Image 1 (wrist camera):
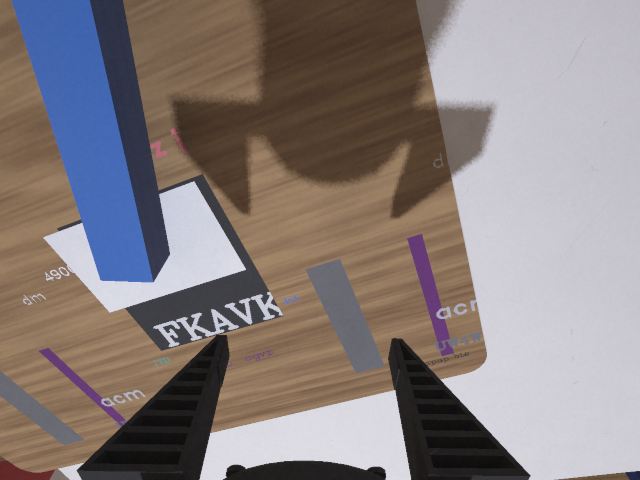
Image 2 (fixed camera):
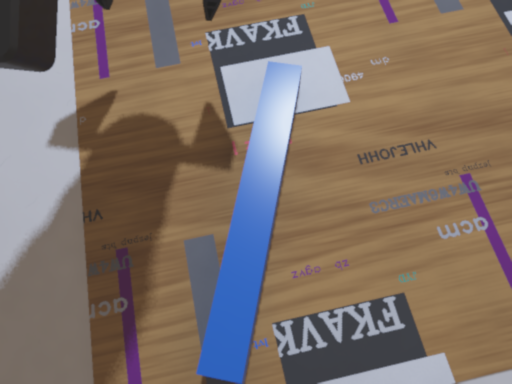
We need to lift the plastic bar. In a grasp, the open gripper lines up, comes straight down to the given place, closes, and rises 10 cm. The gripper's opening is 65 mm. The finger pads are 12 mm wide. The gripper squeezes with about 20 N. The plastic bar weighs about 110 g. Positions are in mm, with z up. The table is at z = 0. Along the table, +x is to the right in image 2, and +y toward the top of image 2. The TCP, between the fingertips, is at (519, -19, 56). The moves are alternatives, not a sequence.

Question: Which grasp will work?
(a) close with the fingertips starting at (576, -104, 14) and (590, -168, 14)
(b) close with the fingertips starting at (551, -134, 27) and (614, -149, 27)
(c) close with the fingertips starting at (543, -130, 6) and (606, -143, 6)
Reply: (c)

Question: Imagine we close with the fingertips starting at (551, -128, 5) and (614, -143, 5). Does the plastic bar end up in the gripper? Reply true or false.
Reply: true

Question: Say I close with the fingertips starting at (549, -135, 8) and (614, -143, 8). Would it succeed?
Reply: Yes

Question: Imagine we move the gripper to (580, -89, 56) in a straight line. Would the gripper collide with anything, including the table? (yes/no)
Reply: no

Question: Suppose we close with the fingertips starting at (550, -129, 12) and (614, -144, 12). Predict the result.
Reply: It's held firmly, and lifts cleanly.

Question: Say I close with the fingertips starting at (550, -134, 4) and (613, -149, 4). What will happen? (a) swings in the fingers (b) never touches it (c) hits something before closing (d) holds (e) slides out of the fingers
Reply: d
